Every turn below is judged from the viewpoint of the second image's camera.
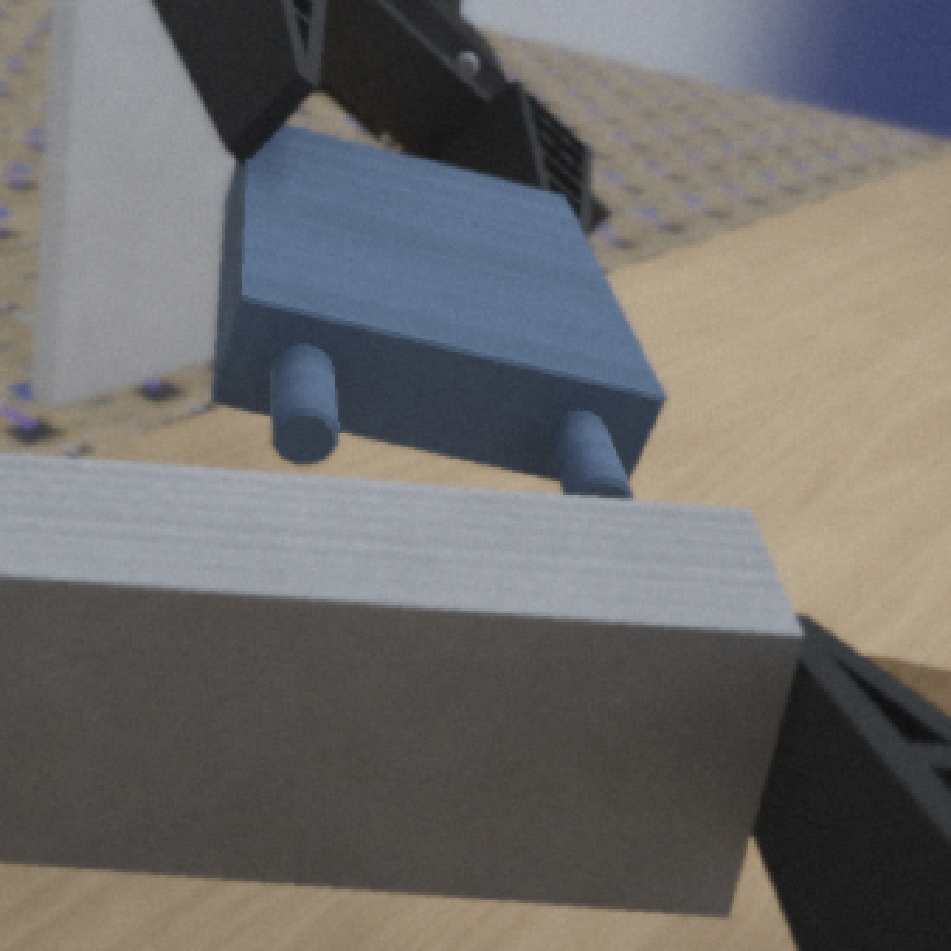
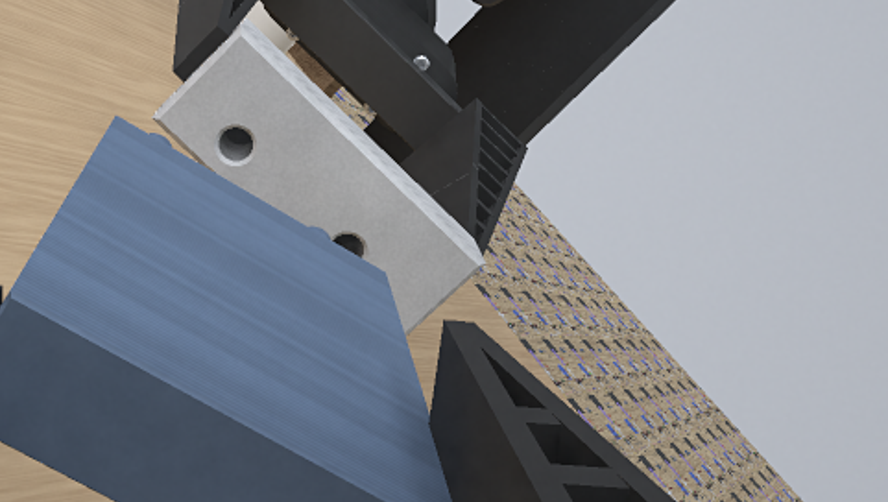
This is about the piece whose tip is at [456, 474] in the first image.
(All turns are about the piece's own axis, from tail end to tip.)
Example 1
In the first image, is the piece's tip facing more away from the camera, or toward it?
toward
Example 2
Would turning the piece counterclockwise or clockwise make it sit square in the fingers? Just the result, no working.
counterclockwise
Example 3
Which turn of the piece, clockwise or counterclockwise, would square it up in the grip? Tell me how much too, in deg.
counterclockwise, 27°
